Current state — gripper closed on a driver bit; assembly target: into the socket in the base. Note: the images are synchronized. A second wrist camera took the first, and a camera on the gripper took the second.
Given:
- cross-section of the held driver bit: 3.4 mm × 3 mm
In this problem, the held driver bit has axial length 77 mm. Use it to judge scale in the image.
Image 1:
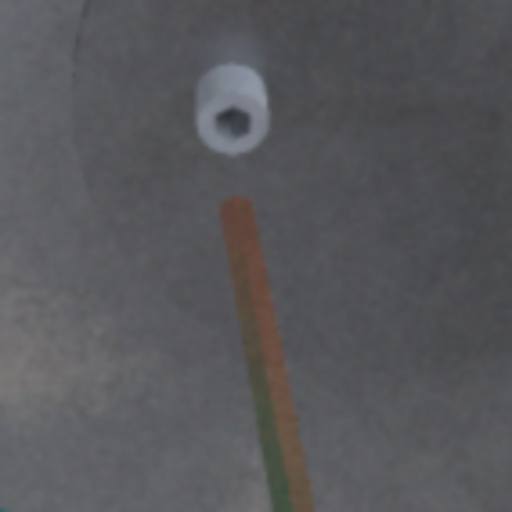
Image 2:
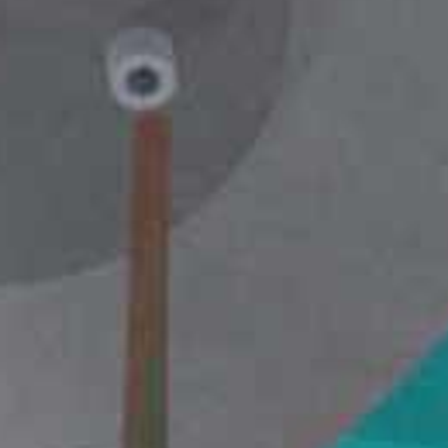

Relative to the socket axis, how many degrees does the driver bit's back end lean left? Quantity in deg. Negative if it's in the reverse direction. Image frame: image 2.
4
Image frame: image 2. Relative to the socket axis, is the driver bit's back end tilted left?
Yes
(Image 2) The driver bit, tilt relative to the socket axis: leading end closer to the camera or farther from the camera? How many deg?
3 degrees farther
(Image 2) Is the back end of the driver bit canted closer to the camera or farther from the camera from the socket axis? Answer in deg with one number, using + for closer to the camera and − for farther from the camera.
3
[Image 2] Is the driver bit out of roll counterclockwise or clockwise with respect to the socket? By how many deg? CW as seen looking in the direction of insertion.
Hard to tell from this view: probably between 9 degrees counterclockwise and 37 degrees counterclockwise. I'd look again from closer, or from another side.
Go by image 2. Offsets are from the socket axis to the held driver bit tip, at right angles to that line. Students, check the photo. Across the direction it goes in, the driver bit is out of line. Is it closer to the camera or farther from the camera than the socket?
Closer
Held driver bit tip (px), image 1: (236, 208)
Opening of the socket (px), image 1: (233, 123)
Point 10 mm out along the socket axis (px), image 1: (238, 185)
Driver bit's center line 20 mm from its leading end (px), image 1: (266, 364)
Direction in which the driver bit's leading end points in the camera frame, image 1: [-0.10, -0.52, 0.85]
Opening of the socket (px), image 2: (143, 81)
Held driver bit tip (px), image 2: (151, 124)
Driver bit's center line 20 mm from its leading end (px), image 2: (148, 255)
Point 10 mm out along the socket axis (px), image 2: (148, 140)
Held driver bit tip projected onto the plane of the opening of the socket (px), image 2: (145, 63)
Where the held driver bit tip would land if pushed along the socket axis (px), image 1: (230, 143)
